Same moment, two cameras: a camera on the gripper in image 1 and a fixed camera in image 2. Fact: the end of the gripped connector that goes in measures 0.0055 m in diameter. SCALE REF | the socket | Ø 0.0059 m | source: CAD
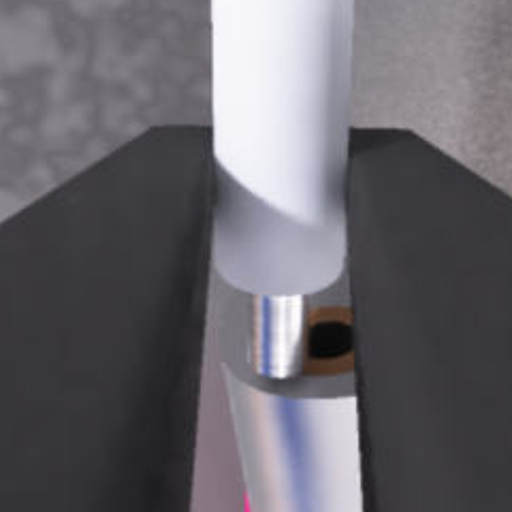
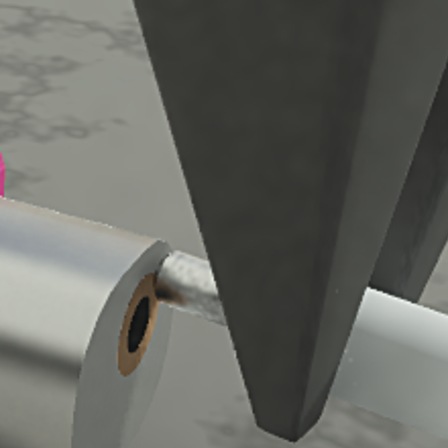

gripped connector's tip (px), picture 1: [278, 366]
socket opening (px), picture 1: [327, 340]
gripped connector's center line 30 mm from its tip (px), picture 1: [282, 57]
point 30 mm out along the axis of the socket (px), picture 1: [284, 40]
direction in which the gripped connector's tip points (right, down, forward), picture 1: [0.00, 0.90, 0.43]
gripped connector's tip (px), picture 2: [162, 274]
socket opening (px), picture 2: [138, 324]
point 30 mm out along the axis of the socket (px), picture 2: [434, 409]
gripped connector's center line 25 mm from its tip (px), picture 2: [392, 357]
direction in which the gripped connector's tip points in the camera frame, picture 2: [-0.80, -0.29, 0.52]
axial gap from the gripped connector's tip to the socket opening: 0 mm
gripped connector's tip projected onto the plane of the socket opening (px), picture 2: [158, 272]
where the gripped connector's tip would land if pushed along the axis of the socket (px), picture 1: [278, 370]
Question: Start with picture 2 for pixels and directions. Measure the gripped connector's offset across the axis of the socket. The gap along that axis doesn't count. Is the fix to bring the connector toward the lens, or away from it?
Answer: Toward the lens, 2 mm.
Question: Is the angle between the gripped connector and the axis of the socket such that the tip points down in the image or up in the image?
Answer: up
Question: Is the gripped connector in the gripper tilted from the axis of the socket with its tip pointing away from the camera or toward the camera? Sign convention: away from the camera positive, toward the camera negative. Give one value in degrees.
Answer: 7
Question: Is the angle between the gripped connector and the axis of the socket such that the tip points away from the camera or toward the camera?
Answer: away
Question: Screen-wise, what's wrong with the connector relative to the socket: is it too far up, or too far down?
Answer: It's too far up on the screen.
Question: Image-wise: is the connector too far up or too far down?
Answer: Too far up
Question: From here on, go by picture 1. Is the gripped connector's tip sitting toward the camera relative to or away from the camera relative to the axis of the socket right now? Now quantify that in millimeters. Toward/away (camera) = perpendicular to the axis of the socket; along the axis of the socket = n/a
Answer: toward, 3 mm
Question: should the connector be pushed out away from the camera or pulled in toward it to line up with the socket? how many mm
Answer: pushed out away from the camera, 3 mm
